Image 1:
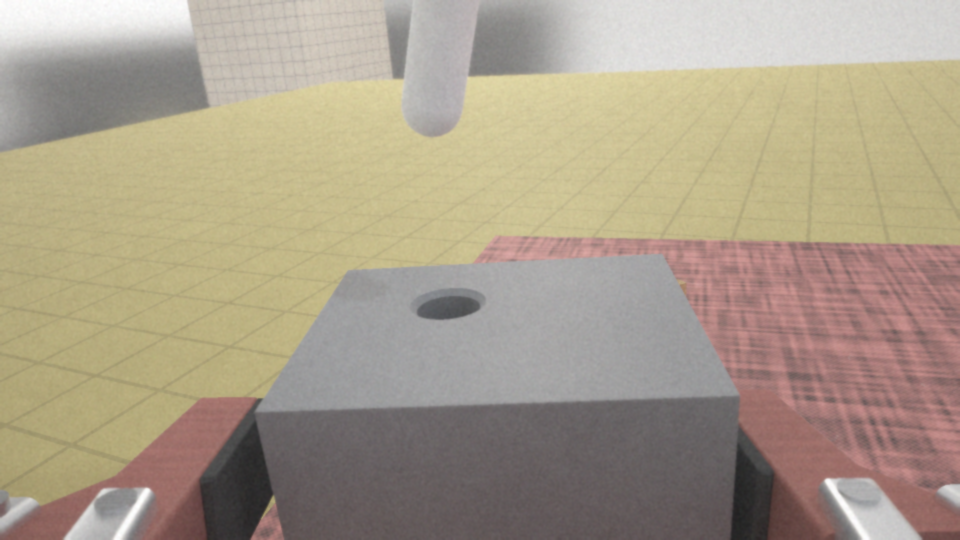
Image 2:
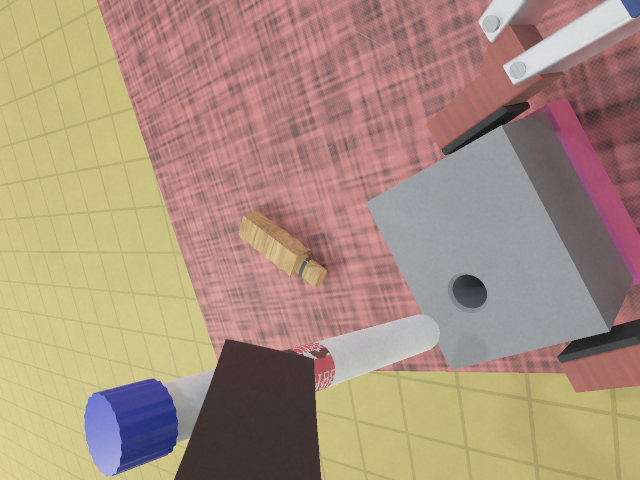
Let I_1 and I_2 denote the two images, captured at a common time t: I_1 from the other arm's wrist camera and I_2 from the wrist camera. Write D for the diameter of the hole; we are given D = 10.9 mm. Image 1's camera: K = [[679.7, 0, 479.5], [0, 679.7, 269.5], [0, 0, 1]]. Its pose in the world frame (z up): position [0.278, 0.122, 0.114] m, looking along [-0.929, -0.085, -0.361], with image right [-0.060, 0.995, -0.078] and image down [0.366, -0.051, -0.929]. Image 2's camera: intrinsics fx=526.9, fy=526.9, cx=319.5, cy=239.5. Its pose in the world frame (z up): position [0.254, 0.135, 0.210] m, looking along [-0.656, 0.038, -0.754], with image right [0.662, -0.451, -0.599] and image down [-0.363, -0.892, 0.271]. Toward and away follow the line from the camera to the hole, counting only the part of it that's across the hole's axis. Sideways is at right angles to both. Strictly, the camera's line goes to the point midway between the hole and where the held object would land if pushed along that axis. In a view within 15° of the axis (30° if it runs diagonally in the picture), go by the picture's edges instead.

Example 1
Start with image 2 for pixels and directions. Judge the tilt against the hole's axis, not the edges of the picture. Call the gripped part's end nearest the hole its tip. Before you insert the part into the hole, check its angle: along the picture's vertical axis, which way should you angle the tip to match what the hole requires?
Up
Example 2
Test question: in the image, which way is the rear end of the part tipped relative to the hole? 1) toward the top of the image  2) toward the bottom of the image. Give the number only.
1
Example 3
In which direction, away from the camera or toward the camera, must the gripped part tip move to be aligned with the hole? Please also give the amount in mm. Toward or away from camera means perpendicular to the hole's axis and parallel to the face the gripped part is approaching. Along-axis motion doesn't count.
away, 1.4 mm
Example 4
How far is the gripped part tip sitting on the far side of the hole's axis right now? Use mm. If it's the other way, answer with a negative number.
-1.4
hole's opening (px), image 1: (447,303)
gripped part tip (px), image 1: (428,135)
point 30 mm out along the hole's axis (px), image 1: (429,125)
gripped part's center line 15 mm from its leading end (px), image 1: (441,33)
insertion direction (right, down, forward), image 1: [0.08, 0.93, 0.36]
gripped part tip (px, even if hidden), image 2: (430,329)
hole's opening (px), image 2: (468,292)
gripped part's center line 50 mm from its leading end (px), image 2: (292,373)
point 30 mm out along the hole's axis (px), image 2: (423,332)
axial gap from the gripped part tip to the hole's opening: 28.7 mm
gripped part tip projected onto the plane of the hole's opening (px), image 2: (472,291)
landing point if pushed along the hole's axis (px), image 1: (446,306)
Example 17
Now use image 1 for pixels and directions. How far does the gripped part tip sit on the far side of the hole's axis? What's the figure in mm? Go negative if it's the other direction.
-1.5
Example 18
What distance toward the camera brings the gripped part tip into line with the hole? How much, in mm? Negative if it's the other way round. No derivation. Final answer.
-1.5
